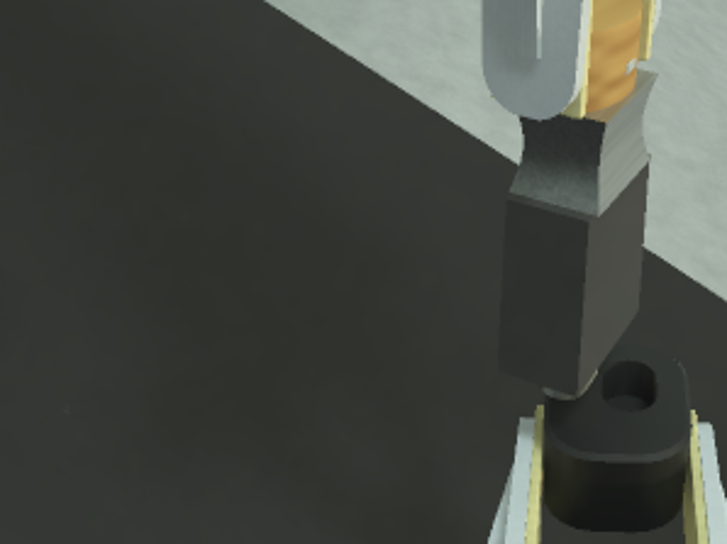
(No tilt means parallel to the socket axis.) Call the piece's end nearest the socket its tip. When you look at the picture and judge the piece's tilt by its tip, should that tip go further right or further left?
The tip should go further right.

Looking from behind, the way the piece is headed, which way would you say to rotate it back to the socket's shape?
Counterclockwise.

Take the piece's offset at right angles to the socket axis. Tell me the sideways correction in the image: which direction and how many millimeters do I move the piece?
Right, 9.4 mm
